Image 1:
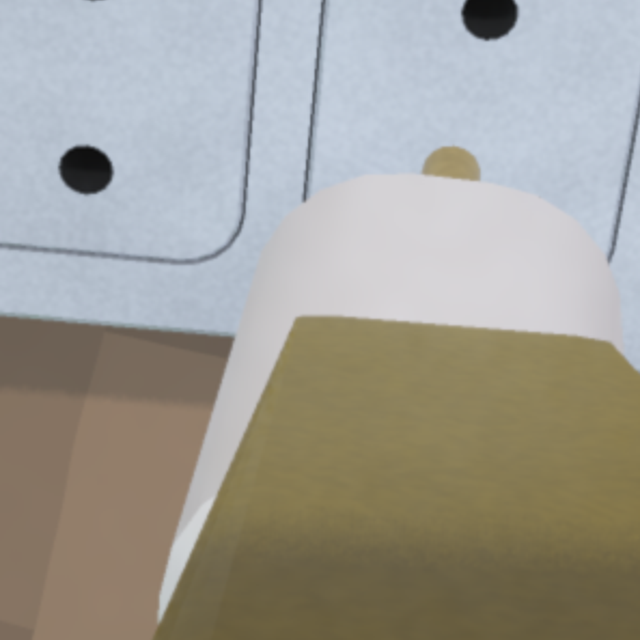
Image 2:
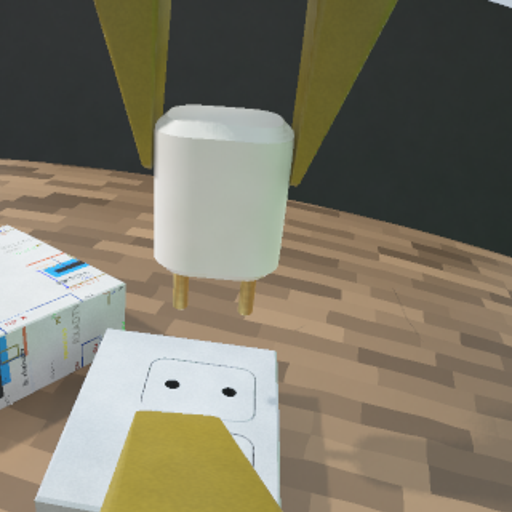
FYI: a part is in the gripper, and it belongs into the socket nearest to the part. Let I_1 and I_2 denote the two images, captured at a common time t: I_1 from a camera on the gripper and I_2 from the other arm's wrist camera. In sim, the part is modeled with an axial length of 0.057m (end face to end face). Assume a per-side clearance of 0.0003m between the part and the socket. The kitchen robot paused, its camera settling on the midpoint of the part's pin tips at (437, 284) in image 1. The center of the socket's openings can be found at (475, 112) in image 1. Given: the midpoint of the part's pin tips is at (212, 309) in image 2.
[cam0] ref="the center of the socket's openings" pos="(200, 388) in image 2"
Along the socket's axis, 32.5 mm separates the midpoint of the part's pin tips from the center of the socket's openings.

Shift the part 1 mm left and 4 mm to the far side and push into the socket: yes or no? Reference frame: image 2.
No. Swing the part's back end 2° right and 5° to the far side, pivoting on its leading end. Then make that move, and slide it straight in.
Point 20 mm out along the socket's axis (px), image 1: (486, 210)
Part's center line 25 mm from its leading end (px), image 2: (218, 232)
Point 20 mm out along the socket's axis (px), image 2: (207, 337)
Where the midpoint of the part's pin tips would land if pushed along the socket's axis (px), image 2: (201, 396)
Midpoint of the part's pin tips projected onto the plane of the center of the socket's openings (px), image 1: (428, 113)
